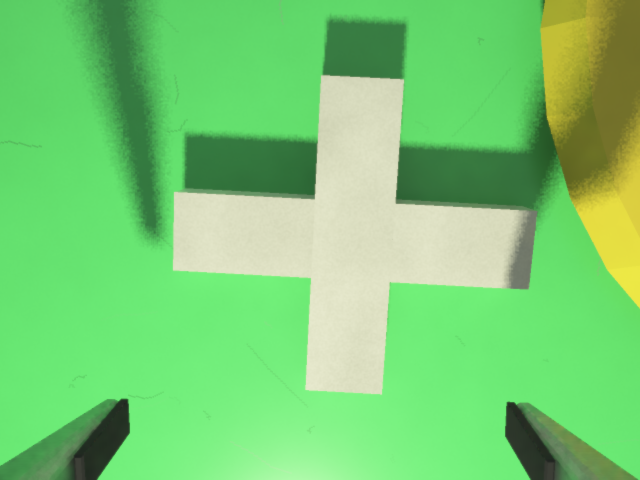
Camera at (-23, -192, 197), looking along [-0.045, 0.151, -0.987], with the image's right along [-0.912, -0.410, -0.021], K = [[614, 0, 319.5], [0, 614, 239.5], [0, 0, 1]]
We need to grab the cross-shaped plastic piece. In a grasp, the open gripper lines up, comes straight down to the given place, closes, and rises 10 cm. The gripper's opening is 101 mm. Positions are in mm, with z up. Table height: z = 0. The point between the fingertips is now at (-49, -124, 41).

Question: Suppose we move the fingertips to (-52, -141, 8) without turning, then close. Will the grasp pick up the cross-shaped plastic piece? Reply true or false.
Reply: true
